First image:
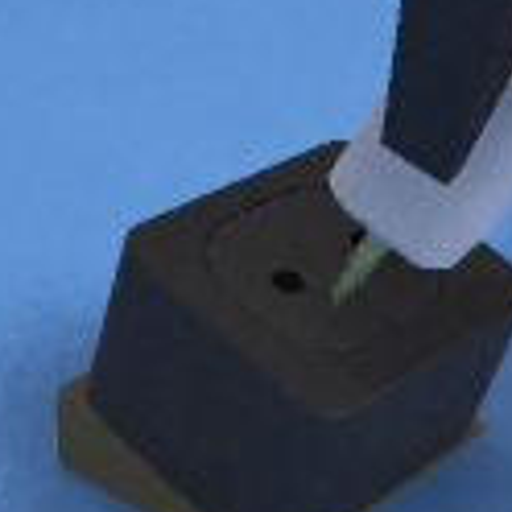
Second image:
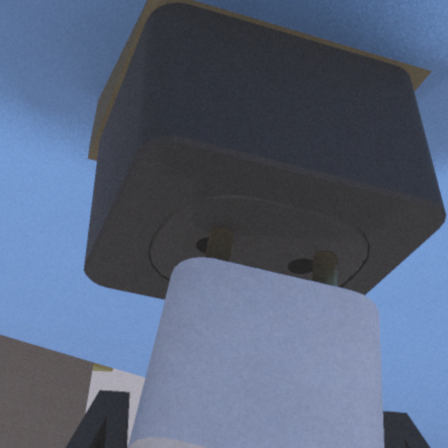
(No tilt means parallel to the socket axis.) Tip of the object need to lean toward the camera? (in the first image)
No
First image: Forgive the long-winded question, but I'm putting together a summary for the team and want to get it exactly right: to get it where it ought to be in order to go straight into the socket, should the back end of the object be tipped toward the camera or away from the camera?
Toward
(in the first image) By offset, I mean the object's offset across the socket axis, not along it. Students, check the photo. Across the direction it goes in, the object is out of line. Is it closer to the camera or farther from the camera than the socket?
Closer
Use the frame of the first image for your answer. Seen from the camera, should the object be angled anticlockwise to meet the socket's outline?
No
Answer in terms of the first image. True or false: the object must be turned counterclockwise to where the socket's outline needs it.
False
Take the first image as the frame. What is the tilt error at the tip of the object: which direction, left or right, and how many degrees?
Left, 11.6°
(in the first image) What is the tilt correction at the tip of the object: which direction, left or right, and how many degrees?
Right, 11.6°
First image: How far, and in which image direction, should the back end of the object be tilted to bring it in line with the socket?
11.6° to the left
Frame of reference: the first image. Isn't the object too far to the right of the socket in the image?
Yes
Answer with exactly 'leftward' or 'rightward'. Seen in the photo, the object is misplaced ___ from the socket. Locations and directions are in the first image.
rightward
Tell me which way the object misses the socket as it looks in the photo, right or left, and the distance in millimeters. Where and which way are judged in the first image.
Right, 6.5 millimeters
